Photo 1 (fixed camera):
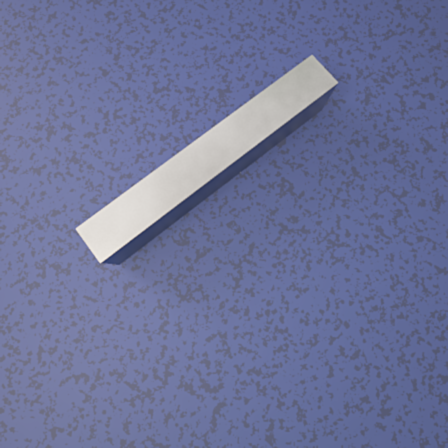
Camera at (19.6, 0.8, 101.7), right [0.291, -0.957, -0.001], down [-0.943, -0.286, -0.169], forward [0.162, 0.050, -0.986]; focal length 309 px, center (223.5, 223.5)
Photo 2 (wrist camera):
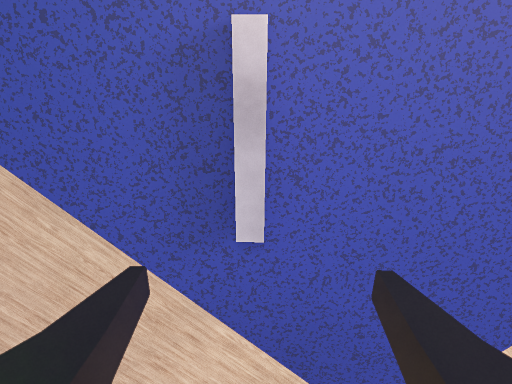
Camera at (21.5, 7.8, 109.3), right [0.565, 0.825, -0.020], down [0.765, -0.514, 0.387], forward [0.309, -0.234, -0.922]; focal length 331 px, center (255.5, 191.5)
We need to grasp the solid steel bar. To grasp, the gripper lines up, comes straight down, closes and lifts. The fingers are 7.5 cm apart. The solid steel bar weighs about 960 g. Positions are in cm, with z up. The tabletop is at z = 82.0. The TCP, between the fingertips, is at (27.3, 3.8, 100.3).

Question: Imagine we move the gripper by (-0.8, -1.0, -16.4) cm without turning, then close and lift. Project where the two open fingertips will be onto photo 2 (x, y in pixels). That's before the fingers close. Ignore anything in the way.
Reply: (199, 147) and (294, 148)

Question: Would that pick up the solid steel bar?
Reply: Yes
